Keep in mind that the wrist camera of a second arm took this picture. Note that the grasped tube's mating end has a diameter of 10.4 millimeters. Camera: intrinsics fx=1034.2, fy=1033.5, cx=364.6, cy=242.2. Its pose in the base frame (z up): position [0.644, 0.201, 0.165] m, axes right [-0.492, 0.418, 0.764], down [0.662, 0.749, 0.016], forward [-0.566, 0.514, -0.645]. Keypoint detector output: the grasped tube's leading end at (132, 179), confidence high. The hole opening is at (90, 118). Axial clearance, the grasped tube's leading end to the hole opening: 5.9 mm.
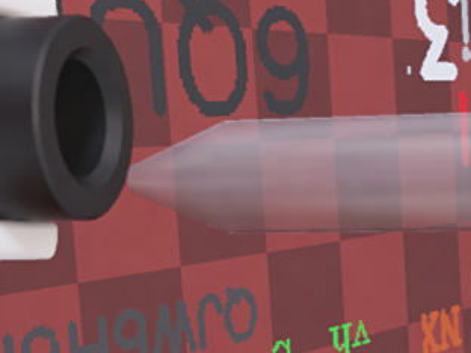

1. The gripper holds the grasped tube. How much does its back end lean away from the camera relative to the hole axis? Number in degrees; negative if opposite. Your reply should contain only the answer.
2.4
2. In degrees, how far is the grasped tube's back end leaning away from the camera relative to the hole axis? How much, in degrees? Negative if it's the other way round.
2.4
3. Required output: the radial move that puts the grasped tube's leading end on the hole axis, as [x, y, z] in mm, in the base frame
[-6.1, -2.9, -1.5]
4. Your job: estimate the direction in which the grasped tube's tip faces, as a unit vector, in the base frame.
[0.39, -0.31, -0.87]
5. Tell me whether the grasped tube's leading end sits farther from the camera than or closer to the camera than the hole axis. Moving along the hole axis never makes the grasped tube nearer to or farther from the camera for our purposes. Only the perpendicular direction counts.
closer
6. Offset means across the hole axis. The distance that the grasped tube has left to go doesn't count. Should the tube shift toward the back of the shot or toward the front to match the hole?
Toward the back
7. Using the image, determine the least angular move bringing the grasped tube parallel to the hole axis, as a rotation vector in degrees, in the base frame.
[1, 2, 0]
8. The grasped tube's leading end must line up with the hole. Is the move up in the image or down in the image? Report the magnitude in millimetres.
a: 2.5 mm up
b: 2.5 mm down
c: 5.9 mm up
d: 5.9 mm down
c
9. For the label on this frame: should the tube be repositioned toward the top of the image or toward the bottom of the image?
Top
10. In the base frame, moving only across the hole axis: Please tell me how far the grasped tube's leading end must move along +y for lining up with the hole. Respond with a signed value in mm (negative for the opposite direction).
-2.9
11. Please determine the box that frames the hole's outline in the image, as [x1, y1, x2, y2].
[61, 59, 116, 176]
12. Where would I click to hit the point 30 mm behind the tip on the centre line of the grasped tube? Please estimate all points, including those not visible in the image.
(451, 172)
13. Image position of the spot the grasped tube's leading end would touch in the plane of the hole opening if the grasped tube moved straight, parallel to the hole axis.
(75, 180)
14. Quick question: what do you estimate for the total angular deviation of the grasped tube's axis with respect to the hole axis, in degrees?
2.5°
